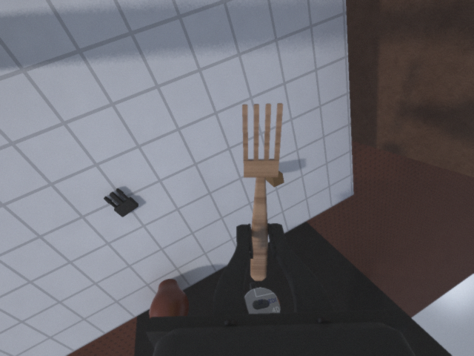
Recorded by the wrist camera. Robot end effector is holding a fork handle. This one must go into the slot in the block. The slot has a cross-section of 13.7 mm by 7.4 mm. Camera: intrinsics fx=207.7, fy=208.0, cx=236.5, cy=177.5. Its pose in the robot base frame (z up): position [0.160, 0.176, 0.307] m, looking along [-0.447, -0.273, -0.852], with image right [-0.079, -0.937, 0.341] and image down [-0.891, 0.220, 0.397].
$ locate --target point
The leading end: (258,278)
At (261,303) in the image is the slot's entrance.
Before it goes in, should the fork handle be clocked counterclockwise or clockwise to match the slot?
counterclockwise
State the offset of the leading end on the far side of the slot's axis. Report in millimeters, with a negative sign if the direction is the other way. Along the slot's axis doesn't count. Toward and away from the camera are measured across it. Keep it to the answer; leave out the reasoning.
5.8
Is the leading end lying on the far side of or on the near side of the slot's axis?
far side
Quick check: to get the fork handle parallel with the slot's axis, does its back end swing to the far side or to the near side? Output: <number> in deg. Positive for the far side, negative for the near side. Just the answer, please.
3
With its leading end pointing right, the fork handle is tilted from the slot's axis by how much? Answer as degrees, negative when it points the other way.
-3
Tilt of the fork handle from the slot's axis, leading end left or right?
left
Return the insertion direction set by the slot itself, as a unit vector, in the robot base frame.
[-1.00, 0.00, 0.00]
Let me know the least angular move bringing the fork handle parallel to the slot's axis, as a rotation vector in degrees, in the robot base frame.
[0, 4, 1]
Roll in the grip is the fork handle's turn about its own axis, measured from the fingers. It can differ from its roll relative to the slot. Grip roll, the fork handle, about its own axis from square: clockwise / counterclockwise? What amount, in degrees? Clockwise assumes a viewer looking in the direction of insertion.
3 deg clockwise
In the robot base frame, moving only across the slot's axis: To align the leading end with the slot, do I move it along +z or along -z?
+z
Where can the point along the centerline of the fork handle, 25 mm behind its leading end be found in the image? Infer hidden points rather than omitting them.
(258,256)
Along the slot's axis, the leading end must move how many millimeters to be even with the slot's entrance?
21.3 mm
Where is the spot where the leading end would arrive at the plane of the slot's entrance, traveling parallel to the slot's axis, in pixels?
(259,296)
